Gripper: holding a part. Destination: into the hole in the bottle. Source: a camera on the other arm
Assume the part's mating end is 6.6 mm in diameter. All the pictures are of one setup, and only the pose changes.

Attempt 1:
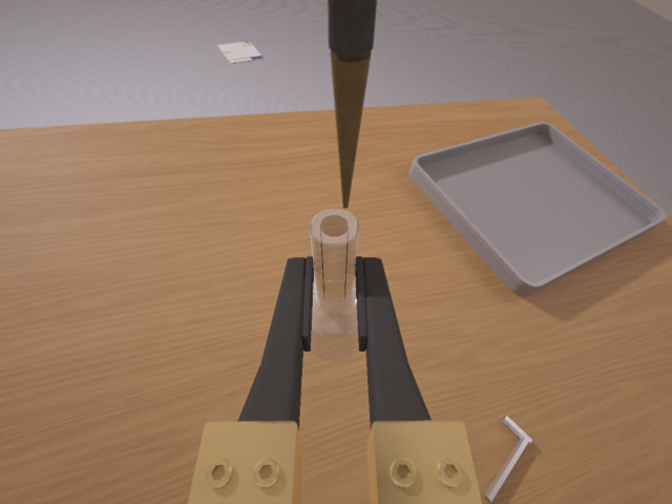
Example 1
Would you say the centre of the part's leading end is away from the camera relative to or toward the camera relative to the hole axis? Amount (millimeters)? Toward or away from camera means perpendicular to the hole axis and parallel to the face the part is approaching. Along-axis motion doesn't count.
Toward, 1.0 mm
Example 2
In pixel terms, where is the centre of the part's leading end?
(345, 206)
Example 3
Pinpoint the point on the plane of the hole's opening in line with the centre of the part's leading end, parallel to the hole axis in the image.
(344, 228)

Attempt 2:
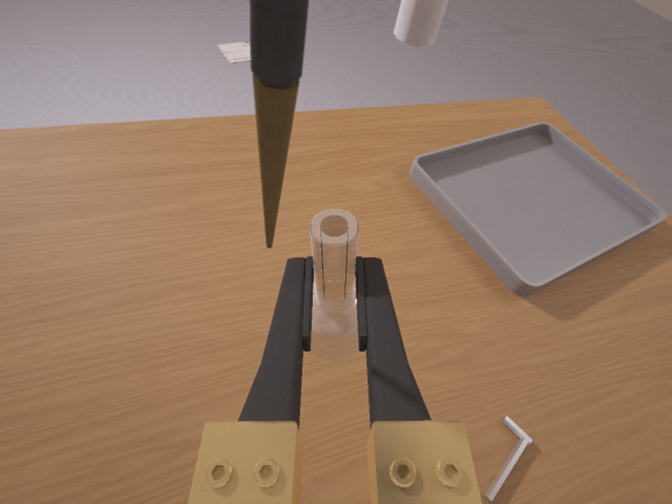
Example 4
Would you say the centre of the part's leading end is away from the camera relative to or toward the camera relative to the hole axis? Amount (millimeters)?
Toward, 12.3 mm
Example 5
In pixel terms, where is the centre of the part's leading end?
(269, 246)
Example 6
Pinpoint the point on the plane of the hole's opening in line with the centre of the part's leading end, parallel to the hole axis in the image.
(275, 271)

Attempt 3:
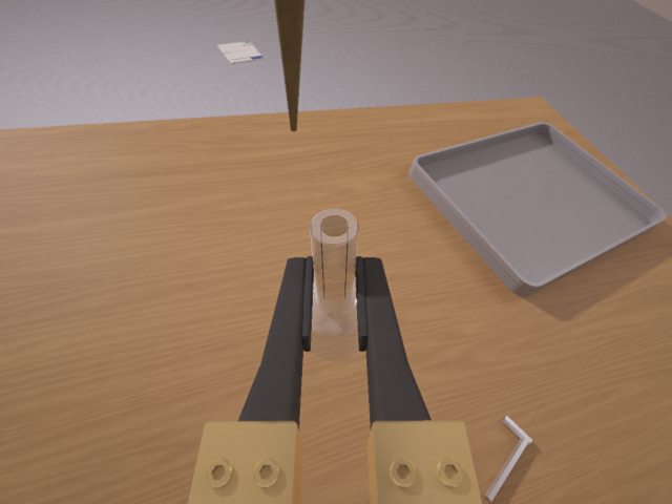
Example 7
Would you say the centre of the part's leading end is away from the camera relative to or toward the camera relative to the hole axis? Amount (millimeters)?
Away, 3.8 mm
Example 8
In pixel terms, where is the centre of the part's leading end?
(293, 129)
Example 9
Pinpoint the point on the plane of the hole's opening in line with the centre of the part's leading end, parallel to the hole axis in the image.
(302, 216)

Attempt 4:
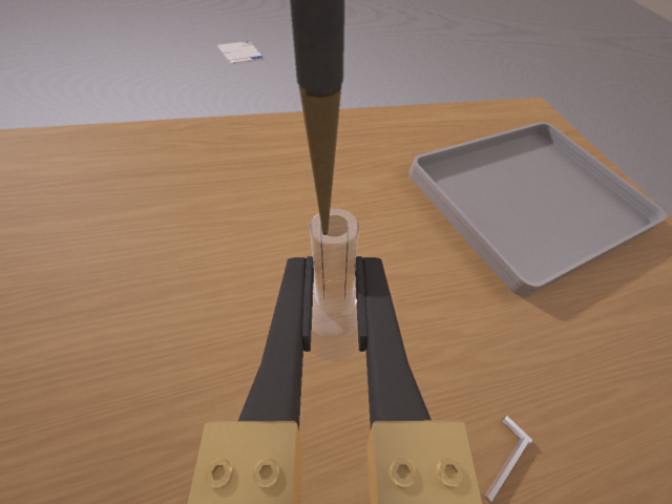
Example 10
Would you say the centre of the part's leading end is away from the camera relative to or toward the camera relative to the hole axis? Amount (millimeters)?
Toward, 7.5 mm
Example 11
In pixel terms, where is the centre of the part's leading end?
(325, 233)
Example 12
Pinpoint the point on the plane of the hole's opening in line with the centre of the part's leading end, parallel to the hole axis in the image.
(325, 248)

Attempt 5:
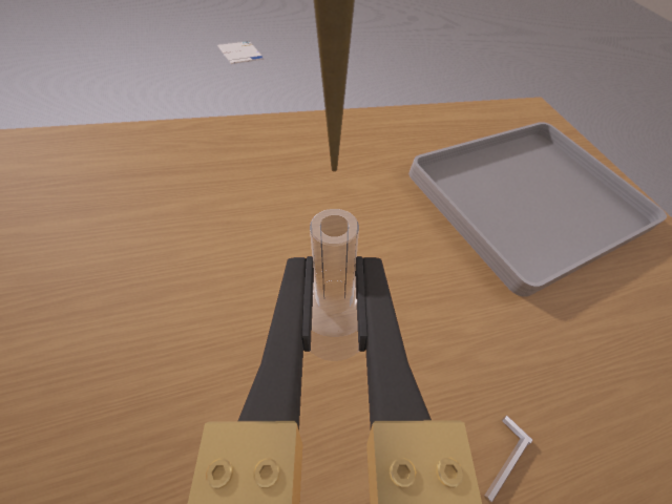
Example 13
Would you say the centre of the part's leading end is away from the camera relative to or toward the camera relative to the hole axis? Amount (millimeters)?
0.0 mm
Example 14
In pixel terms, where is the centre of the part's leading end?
(334, 169)
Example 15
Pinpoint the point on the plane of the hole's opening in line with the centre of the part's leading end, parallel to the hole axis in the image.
(334, 225)

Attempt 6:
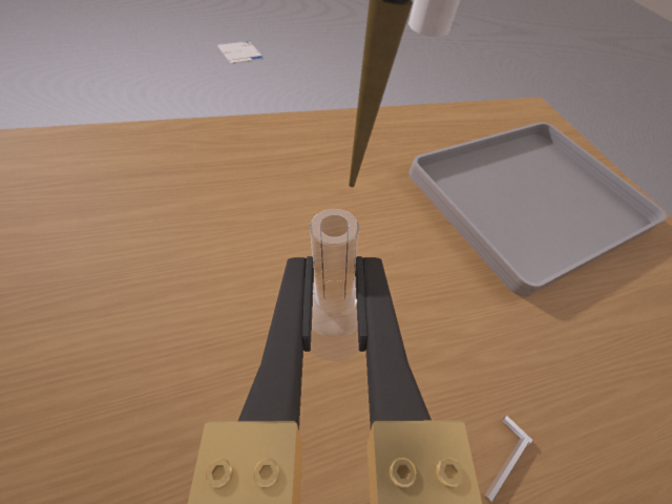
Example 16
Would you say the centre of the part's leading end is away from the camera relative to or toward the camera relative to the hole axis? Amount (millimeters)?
Toward, 1.4 mm
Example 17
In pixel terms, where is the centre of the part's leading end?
(351, 185)
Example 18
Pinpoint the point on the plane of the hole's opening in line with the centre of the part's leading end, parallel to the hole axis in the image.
(349, 230)

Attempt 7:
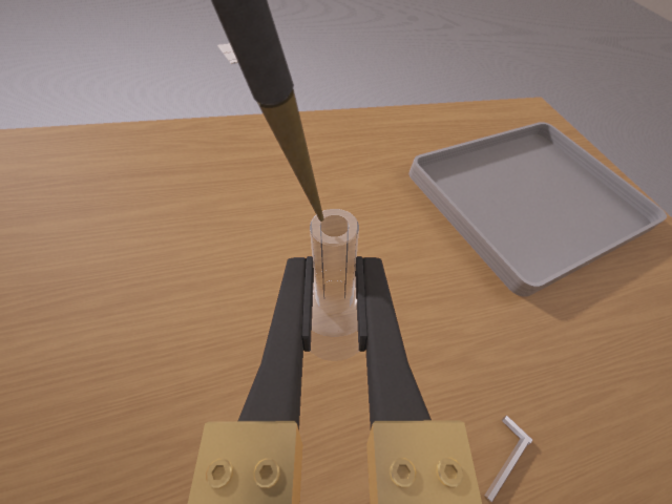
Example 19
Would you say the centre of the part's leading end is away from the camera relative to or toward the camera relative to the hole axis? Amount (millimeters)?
Toward, 0.6 mm
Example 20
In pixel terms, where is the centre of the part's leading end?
(321, 219)
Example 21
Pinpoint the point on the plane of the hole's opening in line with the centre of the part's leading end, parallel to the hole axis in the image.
(321, 227)

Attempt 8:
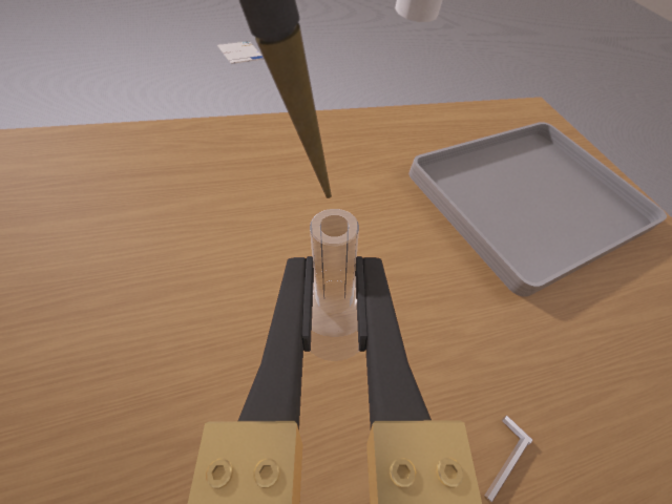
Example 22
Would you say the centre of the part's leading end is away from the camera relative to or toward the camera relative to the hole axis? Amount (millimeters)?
Toward, 3.5 mm
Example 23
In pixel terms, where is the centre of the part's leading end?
(328, 196)
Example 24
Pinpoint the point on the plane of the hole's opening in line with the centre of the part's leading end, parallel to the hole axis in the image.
(329, 236)
